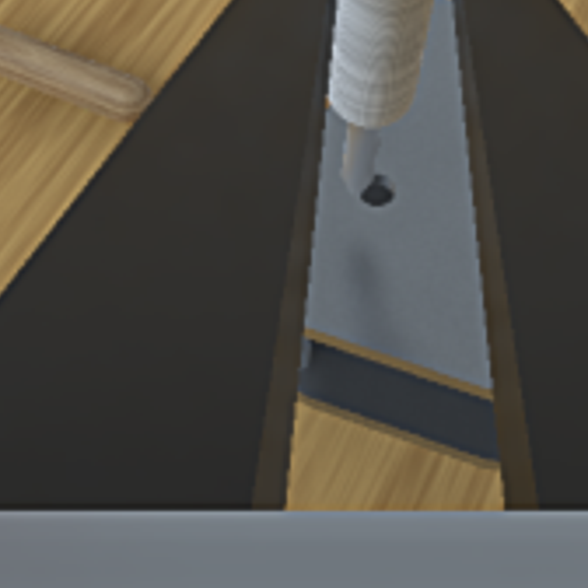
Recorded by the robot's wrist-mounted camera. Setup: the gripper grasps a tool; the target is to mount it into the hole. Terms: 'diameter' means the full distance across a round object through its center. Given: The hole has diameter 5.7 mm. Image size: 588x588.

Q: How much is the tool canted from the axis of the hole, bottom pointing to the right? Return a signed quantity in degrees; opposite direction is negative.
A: -4.8
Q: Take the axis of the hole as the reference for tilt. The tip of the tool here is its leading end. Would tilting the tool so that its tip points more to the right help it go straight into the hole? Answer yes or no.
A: yes
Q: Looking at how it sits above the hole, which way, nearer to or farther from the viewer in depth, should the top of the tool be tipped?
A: Away from the viewer
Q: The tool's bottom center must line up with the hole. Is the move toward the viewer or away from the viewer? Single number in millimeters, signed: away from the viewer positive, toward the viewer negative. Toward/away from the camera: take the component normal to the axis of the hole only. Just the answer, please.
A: 4.7
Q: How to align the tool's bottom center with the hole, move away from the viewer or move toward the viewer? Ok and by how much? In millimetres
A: Away, 4.7 mm
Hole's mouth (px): x=377, y=190
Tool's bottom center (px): x=354, y=194
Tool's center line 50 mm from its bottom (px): x=381, y=19
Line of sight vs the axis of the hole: 32.4°
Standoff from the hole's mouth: 6.5 mm
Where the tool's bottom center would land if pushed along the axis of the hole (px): x=355, y=218
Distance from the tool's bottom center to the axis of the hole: 5.9 mm
